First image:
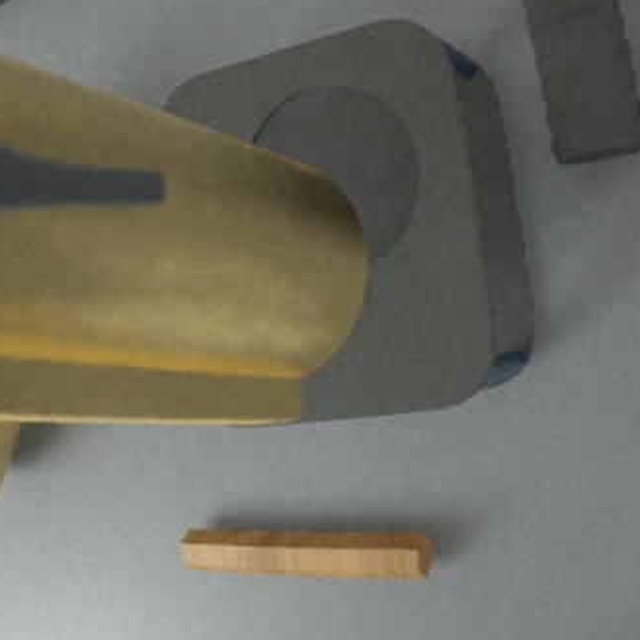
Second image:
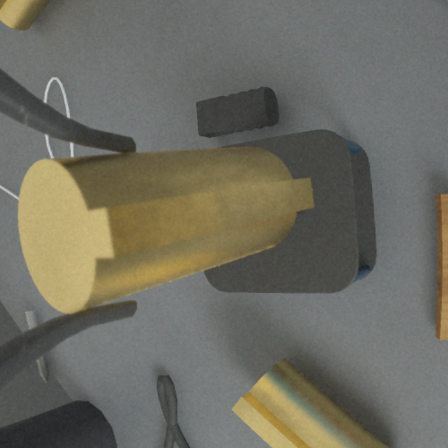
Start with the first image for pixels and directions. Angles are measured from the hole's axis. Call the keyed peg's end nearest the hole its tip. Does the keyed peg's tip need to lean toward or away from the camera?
It needs to lean away from the camera.
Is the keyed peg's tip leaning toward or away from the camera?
It's leaning toward the camera.
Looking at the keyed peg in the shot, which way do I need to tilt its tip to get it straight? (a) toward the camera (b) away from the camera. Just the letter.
b
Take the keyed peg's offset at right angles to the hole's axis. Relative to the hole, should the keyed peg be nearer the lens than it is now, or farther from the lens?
Farther
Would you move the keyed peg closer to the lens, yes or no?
No
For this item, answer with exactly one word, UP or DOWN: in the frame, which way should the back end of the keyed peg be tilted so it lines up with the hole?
DOWN
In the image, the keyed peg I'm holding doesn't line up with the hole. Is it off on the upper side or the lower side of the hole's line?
lower
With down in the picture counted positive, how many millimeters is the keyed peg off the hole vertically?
18.0 mm
